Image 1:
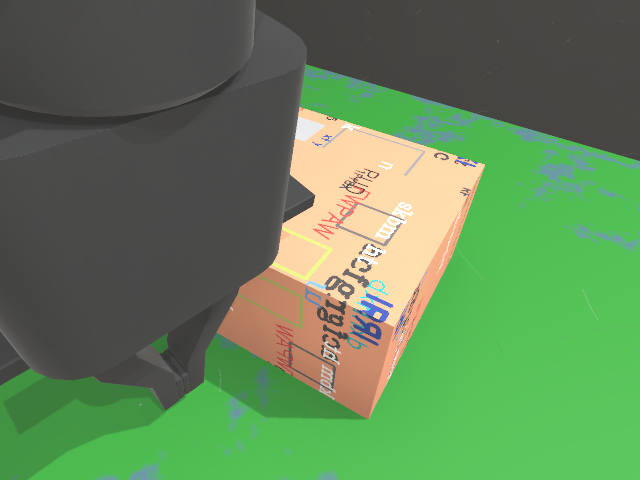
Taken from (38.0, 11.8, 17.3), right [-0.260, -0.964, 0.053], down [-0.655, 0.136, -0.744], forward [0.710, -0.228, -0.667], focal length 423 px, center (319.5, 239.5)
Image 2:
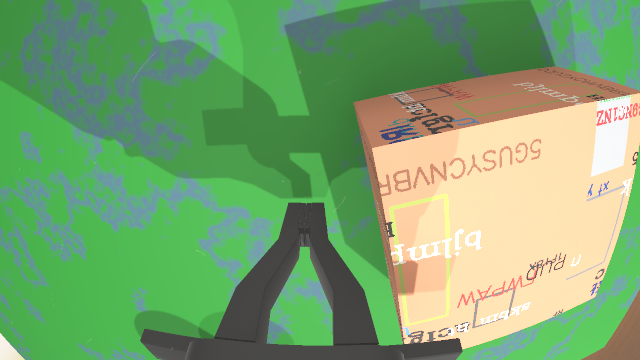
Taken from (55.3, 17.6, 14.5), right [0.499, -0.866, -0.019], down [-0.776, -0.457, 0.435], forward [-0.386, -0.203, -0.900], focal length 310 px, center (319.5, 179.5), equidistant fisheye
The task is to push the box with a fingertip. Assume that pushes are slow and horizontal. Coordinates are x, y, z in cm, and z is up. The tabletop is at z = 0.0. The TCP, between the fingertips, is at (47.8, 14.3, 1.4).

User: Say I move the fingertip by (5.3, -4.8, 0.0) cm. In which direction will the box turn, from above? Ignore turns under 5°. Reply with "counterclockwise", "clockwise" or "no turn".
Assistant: clockwise

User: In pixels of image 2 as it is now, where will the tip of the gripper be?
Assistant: (445, 174)

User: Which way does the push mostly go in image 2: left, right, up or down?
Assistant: right

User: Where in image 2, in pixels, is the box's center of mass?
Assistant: (500, 211)
